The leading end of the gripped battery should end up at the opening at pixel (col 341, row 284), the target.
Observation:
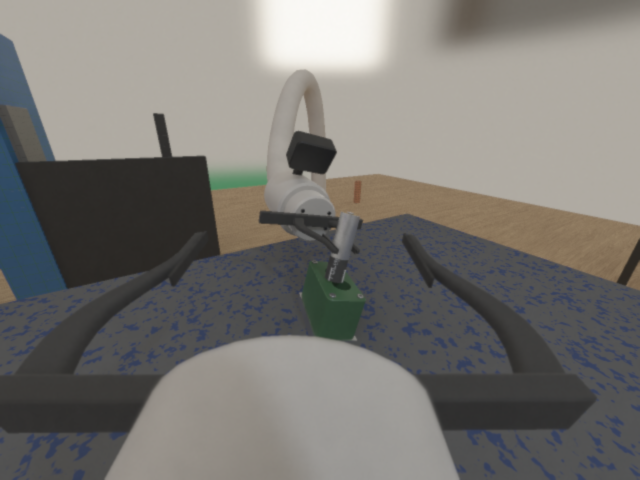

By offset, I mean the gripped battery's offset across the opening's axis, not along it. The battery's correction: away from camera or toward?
Toward the camera.
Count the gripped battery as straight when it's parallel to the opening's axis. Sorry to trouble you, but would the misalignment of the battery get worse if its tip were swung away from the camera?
No
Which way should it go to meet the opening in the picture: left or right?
Right
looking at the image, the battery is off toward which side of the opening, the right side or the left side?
the left side
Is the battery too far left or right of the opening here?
left
